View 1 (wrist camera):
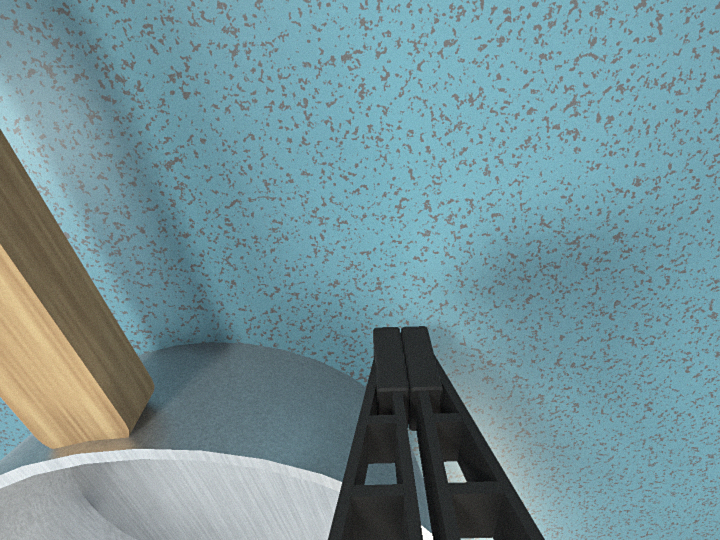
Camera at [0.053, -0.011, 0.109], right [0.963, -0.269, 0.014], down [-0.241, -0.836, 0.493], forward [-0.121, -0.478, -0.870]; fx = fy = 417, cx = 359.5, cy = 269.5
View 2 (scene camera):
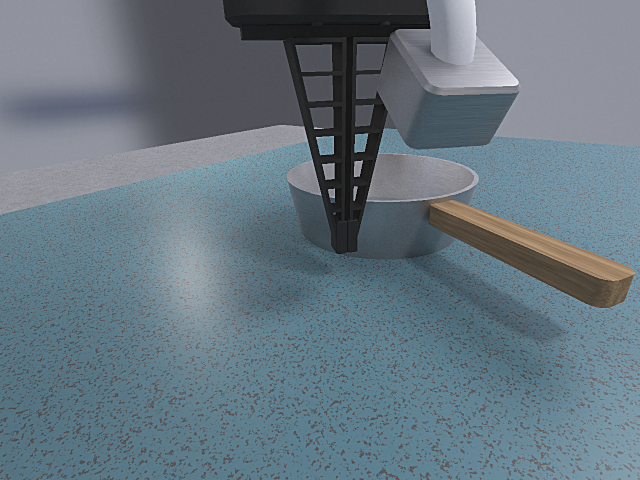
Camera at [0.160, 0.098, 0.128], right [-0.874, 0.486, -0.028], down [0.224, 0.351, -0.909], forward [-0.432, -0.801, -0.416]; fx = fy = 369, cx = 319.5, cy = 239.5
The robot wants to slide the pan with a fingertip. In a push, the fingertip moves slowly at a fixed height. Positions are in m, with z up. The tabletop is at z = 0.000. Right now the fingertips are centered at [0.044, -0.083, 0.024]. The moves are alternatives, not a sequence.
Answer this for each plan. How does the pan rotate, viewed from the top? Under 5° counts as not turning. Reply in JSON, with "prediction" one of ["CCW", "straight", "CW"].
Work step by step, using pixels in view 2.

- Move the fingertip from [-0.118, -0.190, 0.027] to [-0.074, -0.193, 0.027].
Center of mass: [382, 209]
Path: [418, 173] to [384, 178]
Looking along the push, its line passes 0.052 m right of the center of mass.
Pushing on the right turns it counterclockwise.
Answer: {"prediction": "CCW"}

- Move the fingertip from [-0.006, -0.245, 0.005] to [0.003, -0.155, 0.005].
Center of mass: [382, 209]
Path: [303, 197] to [340, 226]
Looking along the push, its line passes 0.038 m right of the center of mass.
Pushing on the right turns it counterclockwise.
Answer: {"prediction": "CCW"}

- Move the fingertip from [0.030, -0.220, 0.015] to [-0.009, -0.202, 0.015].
Center of mass: [382, 209]
Path: [280, 201] to [324, 198]
Looking along the push, its line passes 0.043 m left of the center of mass.
Pushing on the left turns it clockwise.
Answer: {"prediction": "CW"}

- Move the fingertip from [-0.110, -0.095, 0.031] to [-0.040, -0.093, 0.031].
Center of mass: [382, 209]
Path: [490, 192] to [431, 208]
Looking along the push, its line passes 0.051 m left of the center of mass.
Pushing on the left turns it clockwise.
Answer: {"prediction": "CW"}

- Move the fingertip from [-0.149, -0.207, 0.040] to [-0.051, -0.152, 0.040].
Center of mass: [382, 209]
Path: [430, 154] to [393, 178]
Looking along the push, its line passes 0.001 m left of the center of mass.
That leaves almost no lever to turn it.
Answer: {"prediction": "straight"}

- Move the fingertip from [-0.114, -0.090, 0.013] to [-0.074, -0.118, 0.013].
Center of mass: [382, 209]
Path: [495, 213] to [437, 213]
Looking along the push, its line passes 0.001 m right of the center of mass.
That leaves almost no lever to turn it.
Answer: {"prediction": "straight"}
